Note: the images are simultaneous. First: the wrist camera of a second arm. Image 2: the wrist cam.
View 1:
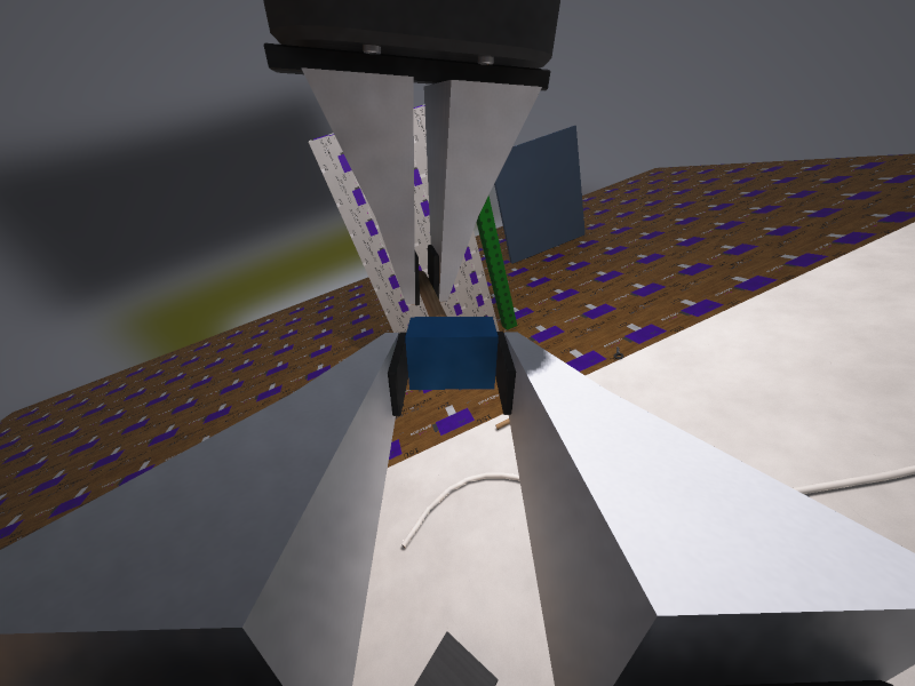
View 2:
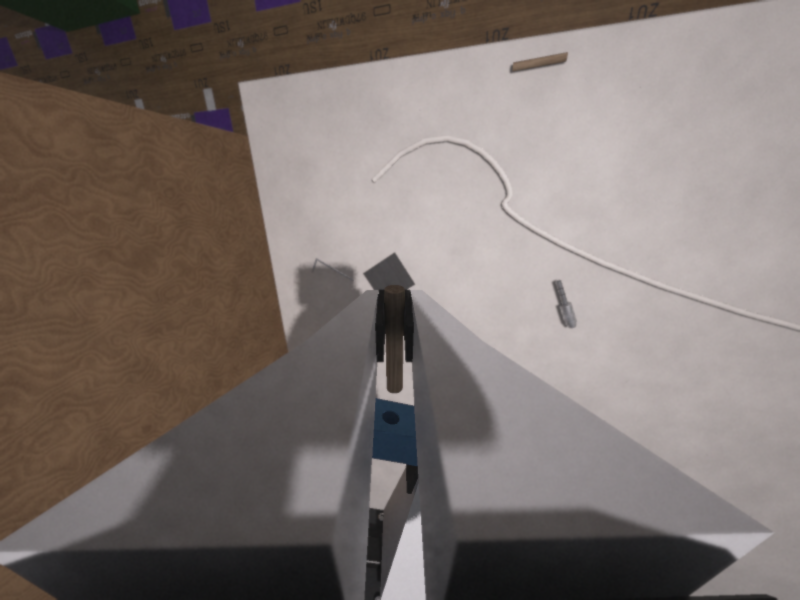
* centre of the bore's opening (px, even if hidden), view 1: [445, 338]
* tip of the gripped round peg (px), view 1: [440, 322]
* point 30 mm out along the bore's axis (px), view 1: [446, 307]
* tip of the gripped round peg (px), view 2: [394, 387]
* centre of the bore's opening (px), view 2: [390, 417]
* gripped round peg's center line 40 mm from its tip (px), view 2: [394, 304]
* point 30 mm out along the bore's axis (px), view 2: [409, 361]
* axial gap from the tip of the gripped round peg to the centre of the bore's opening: 16 mm
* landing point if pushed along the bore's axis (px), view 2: [385, 415]
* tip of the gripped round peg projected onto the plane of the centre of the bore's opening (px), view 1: [439, 340]

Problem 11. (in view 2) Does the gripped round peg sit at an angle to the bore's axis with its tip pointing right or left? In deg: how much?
right, 13°

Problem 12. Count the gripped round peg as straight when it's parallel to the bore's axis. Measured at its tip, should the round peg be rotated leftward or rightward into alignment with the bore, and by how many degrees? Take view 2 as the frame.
Leftward, 13°

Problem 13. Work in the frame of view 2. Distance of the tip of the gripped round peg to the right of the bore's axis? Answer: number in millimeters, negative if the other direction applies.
-2

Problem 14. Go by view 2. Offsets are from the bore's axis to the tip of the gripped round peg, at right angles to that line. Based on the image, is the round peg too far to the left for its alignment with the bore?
Yes

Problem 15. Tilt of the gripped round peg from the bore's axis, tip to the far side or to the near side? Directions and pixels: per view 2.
far side

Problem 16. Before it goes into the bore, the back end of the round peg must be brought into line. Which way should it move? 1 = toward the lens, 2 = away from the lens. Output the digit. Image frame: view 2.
2

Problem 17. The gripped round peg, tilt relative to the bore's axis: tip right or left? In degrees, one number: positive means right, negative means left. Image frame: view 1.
15

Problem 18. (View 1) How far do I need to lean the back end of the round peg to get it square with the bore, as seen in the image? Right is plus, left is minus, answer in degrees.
15°
